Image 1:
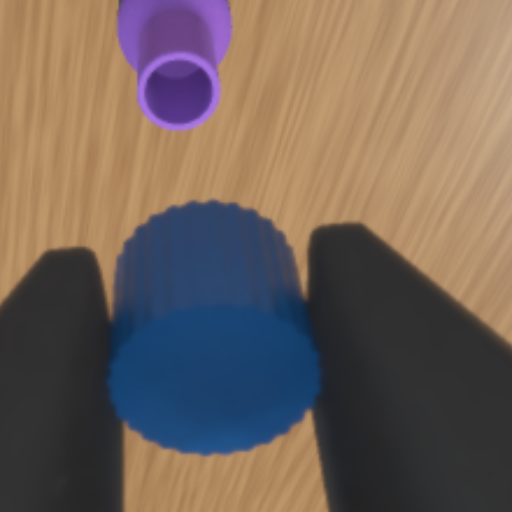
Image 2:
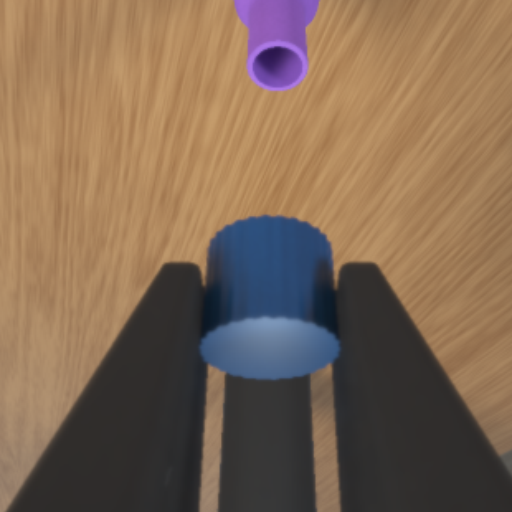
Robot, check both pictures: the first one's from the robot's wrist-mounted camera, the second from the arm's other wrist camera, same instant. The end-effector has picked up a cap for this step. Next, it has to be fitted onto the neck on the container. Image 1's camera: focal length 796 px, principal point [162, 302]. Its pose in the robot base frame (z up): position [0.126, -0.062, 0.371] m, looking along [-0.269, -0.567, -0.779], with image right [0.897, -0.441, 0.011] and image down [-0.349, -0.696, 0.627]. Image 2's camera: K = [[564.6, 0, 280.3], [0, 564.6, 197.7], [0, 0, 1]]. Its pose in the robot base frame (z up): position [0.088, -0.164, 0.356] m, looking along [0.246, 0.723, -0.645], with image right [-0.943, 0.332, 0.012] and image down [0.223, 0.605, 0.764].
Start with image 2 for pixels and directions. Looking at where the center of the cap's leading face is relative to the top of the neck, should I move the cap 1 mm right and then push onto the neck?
Yes. It's already straight, so go ahead.
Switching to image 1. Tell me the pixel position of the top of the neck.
[178, 92]
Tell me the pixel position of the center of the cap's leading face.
[205, 277]
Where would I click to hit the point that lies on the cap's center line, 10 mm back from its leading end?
[211, 349]
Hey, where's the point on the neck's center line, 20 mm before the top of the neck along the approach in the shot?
[183, 166]
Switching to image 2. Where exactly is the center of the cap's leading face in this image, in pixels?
[270, 253]
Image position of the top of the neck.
[277, 67]
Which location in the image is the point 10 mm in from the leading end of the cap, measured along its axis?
[269, 319]
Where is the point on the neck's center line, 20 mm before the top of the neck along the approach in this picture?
[278, 144]
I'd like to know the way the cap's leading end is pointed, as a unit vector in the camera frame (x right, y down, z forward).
[-0.01, -0.76, 0.64]
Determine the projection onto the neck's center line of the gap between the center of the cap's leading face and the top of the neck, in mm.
41
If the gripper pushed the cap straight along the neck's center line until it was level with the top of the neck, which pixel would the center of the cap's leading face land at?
[270, 67]
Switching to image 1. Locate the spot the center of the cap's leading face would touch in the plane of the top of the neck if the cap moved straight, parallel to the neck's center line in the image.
[189, 91]
